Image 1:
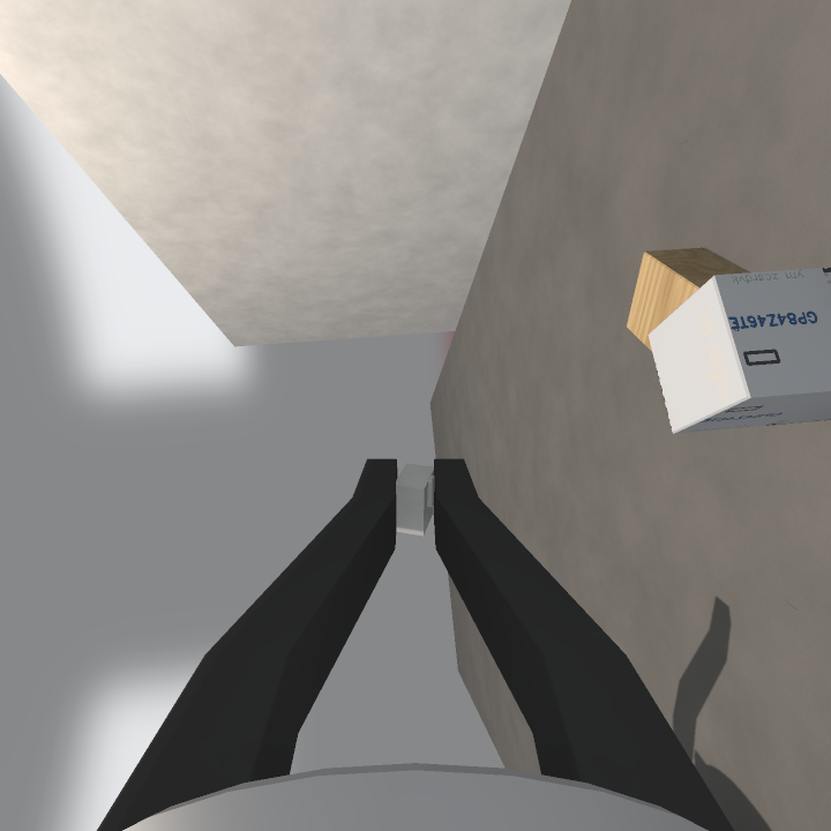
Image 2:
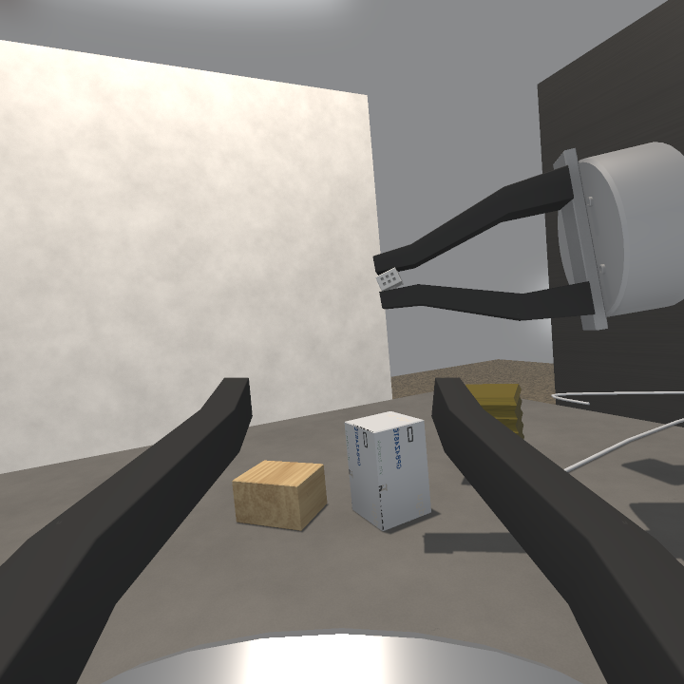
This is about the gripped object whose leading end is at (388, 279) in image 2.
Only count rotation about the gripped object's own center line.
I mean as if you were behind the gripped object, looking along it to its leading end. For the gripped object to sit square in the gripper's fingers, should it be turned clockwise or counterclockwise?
Counterclockwise
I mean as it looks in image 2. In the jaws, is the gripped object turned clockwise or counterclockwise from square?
Counterclockwise
